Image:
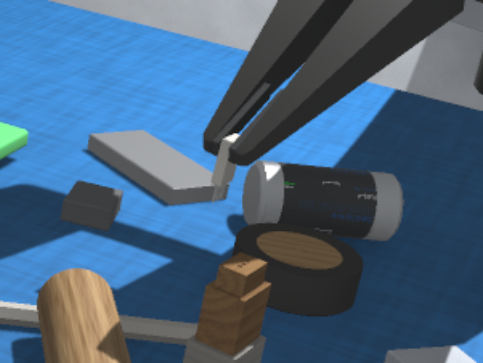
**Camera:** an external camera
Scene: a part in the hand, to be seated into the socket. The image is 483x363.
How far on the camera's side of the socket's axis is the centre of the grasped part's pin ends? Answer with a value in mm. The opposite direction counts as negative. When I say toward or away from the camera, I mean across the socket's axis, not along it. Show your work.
Lower end at (216, 199), socket at (243, 263)
Gap along the axis ≈ 12.2 mm
Pushed straight in, it lands at (209, 234)
Its miss has a component of 21.3 px further from the camera
Scale that way ≈ 1.24 px/mm
Offset = 21.3 / 1.24 = 17.2 mm
Answer: -17.2
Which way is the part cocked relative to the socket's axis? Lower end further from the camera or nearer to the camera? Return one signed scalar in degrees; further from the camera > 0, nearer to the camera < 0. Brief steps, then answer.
If it were straight, the part would be seen about 69° from end-on
It's seen about 68° from end-on
Its back end leans 69 - 68 = 1° nearer to the camera, so its lower end points further from the camera
Answer: 1
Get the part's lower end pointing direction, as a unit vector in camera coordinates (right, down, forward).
[-0.18, 0.91, 0.38]
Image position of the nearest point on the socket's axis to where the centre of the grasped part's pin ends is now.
(251, 228)
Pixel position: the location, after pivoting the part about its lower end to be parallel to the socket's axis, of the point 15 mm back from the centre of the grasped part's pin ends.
(225, 156)
